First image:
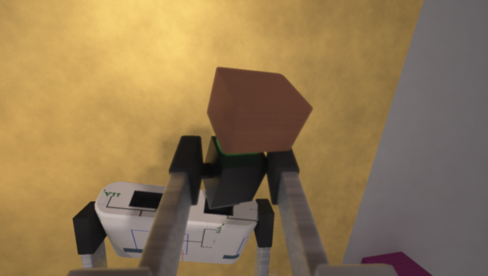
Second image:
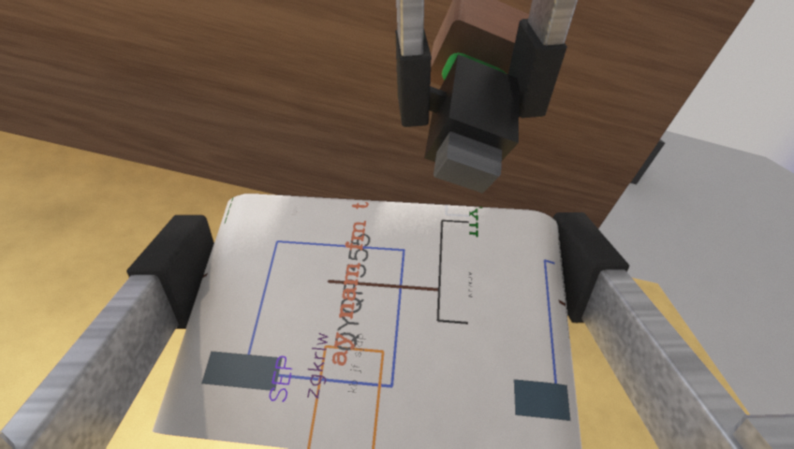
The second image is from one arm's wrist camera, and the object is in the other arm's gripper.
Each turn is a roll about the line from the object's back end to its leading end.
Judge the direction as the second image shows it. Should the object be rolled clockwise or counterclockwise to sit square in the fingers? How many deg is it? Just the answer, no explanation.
19° counterclockwise
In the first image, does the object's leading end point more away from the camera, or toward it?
away
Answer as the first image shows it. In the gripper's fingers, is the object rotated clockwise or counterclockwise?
counterclockwise
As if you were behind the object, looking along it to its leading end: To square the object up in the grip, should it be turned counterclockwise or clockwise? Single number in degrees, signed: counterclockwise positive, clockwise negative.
-19
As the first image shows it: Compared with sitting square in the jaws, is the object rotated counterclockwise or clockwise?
counterclockwise
